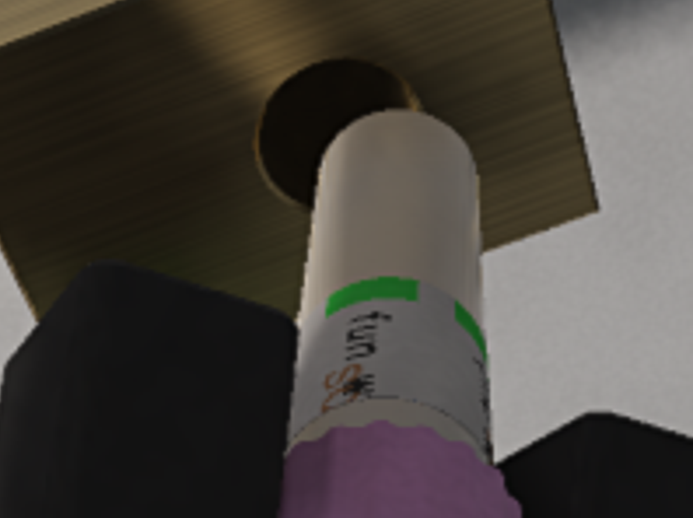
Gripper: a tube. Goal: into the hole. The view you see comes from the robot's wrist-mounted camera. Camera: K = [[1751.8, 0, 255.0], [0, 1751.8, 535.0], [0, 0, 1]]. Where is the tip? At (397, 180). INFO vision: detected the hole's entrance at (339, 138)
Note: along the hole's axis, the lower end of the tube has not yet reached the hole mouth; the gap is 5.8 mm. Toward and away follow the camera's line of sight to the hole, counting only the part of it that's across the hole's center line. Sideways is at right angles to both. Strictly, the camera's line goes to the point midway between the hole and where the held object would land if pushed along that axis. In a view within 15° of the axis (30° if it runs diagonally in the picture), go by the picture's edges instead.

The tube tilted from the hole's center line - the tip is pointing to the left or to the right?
Right
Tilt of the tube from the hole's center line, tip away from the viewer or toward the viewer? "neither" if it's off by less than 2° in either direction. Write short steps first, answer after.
Tip at (397, 180)
30 mm back along its center line: (388, 393)
If it were straight, that would be at (503, 430)
The difference has a component of 68.6 px toward the viewer
At about 14.27 px/mm, that's 68.6 / 14.27 = 4.8 mm
Its rear end leans asin(4.8 / 30) = 9° that way, so its tip points away from the viewer
Final answer: Away
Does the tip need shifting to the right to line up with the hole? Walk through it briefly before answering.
Tip at (397, 180), hole at (339, 138)
Gap along the axis ≈ 5.8 mm
Pushed straight in, it lands at (381, 143)
Its miss has a component of 37.5 px to the right
Scale that way ≈ 14.11 px/mm
Offset = 37.5 / 14.11 = 2.7 mm
Final answer: No
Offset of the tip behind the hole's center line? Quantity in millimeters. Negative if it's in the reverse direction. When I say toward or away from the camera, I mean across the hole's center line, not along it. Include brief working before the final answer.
Tip at (397, 180), hole at (339, 138)
Gap along the axis ≈ 5.8 mm
Pushed straight in, it lands at (381, 143)
Its miss has a component of 20.6 px away from the viewer
Scale that way ≈ 12.48 px/mm
Offset = 20.6 / 12.48 = 1.7 mm
Final answer: 1.7
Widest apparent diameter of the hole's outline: 164 px
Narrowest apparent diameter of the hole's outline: 145 px
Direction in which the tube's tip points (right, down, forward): [0.08, -0.56, 0.83]
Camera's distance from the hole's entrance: 12.8 cm
